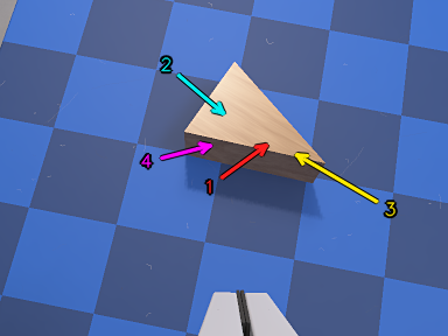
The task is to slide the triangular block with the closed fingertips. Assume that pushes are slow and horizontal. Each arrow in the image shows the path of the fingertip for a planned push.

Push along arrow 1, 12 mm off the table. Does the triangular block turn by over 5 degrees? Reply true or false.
true

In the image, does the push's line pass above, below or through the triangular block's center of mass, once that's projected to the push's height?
Below it

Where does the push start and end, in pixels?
From (222, 177) to (266, 145)
